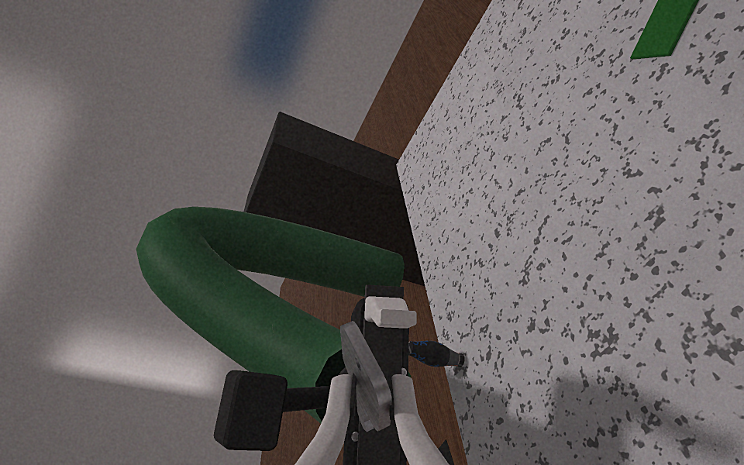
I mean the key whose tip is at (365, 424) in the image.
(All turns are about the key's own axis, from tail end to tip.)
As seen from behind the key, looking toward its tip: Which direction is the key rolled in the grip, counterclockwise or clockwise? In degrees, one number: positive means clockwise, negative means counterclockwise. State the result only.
-26

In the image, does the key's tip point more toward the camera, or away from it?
away

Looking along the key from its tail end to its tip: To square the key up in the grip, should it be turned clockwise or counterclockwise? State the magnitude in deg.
clockwise, 26 deg
